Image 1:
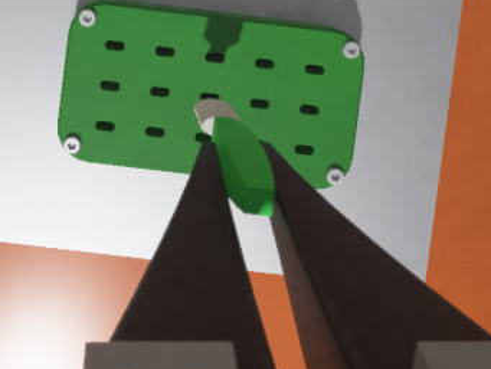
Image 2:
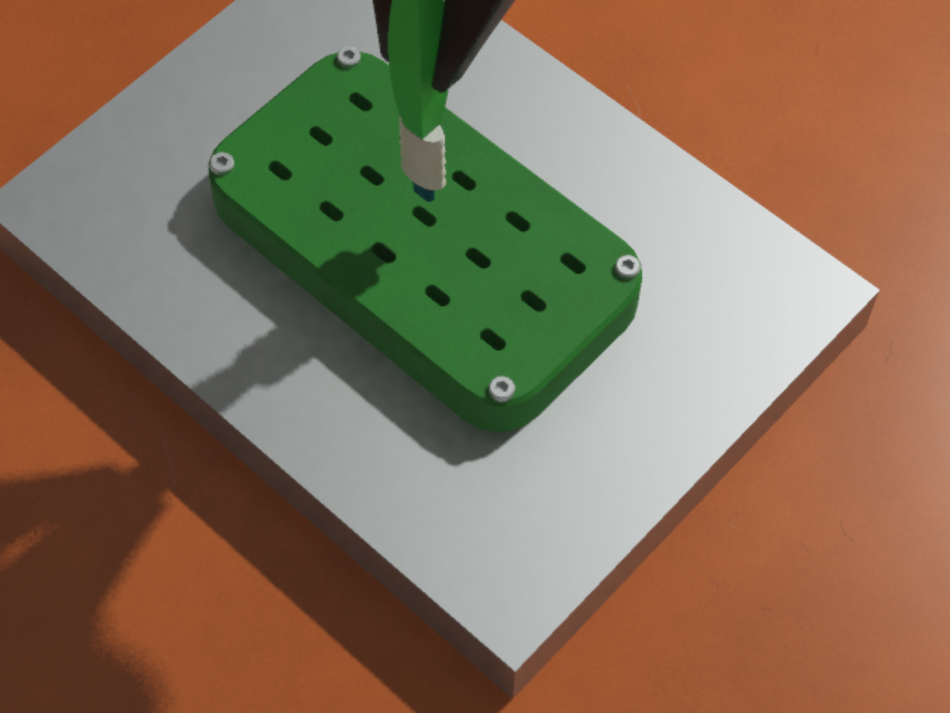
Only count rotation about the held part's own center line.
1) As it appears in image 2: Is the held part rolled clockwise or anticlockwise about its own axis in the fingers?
Clockwise

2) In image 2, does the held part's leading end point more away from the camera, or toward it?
Away
